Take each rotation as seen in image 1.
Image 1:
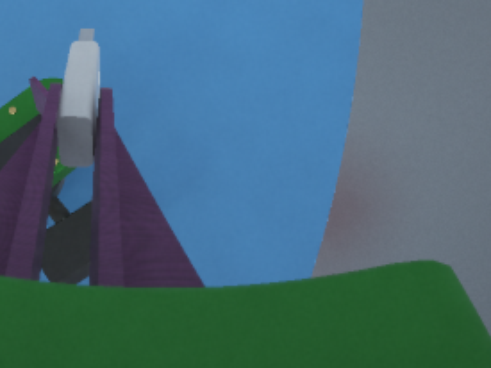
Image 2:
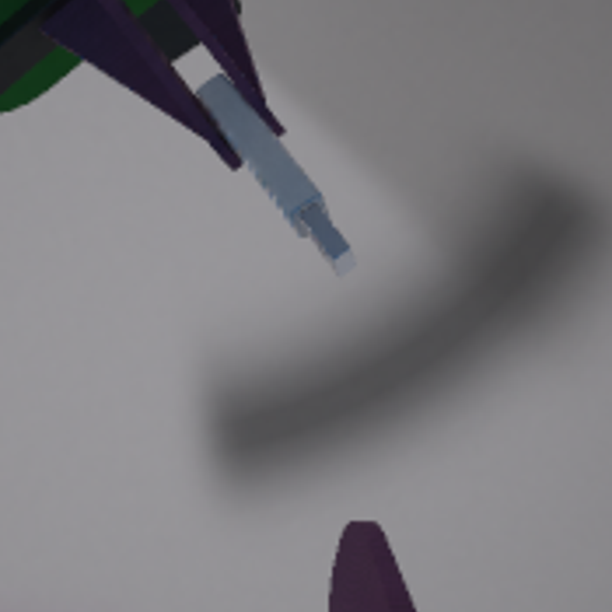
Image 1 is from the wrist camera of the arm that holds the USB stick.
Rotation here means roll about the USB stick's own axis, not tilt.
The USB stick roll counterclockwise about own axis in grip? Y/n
Yes
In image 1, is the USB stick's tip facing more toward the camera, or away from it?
Away
